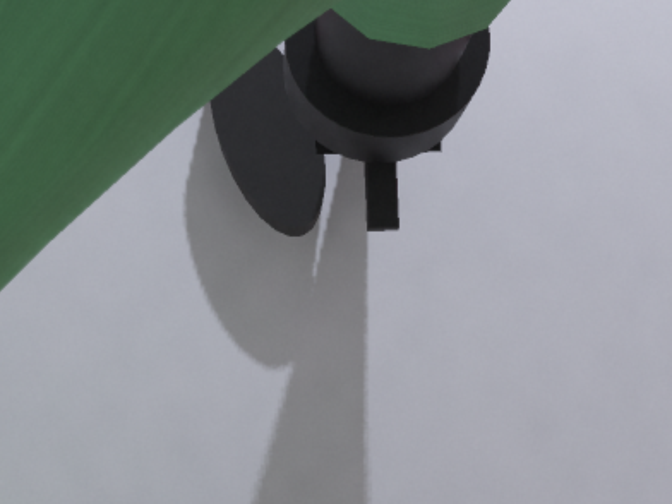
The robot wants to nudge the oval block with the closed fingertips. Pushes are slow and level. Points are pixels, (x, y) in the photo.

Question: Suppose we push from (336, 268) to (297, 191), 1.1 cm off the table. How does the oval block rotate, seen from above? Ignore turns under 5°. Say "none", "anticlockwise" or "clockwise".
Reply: none
